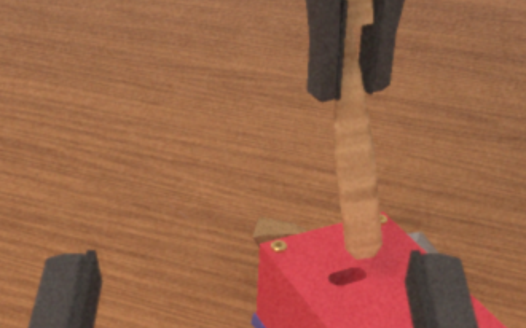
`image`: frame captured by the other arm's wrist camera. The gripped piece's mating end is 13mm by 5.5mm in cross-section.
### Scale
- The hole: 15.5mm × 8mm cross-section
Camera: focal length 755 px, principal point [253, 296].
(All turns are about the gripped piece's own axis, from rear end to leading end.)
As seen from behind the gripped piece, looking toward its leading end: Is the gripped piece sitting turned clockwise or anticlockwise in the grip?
clockwise

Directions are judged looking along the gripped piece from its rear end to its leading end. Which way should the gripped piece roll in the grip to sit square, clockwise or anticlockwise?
anticlockwise
